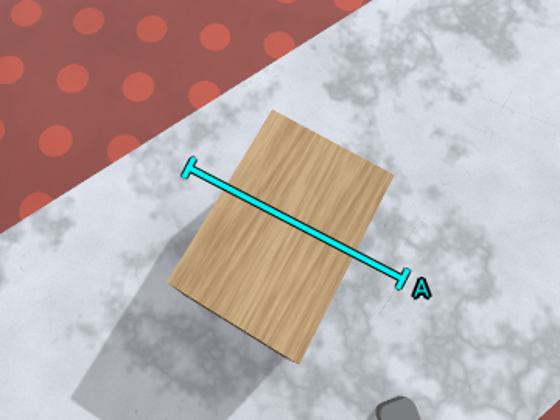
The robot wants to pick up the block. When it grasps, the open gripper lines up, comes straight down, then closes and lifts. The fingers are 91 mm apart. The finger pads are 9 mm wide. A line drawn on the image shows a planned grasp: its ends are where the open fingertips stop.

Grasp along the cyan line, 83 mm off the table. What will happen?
The fingers miss it, and close on air.
